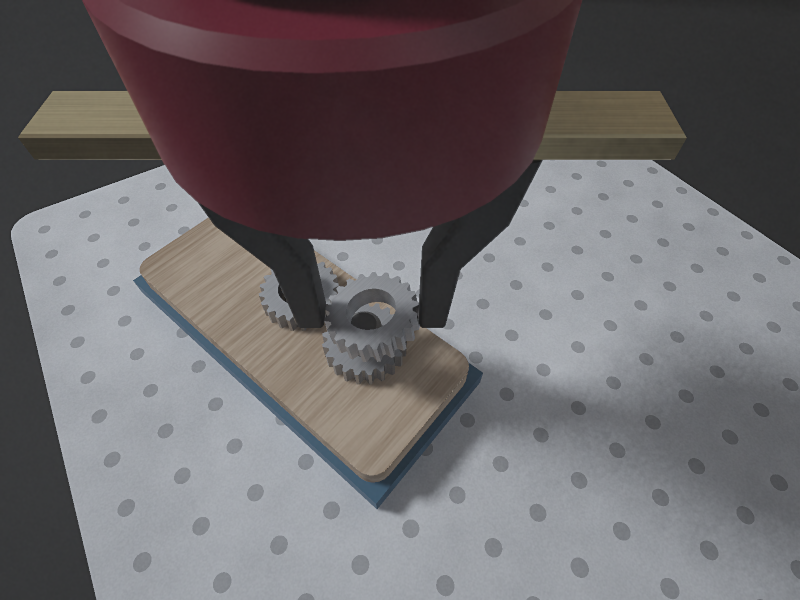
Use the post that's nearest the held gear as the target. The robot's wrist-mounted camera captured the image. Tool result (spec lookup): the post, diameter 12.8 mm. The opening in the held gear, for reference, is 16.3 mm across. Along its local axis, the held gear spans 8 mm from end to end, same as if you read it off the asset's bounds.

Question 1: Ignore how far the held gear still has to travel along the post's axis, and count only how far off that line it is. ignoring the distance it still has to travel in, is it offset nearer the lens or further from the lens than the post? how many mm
nearer the lens, 3.3 mm
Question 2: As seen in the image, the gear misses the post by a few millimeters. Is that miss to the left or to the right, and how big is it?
To the right, 4.0 mm
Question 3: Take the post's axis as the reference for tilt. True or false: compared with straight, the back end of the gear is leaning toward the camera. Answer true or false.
false
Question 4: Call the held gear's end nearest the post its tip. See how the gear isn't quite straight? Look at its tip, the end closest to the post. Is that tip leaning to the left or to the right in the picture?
Right
